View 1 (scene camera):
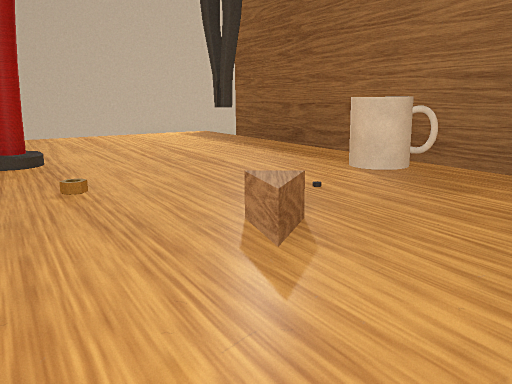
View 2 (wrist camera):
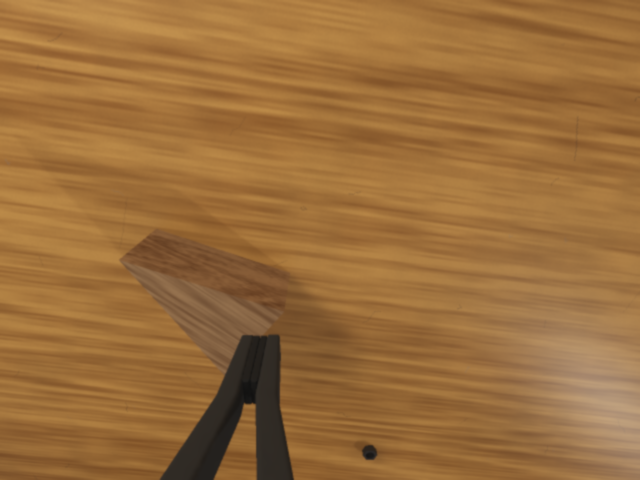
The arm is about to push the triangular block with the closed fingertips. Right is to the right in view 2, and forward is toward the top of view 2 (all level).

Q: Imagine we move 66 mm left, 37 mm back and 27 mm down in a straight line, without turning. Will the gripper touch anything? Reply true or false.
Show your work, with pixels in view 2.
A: Path of the gripper's tip: [261, 346] to [124, 375]
Height above the table: 97 mm to 71 mm
Nothing is in the way.
Answer: false
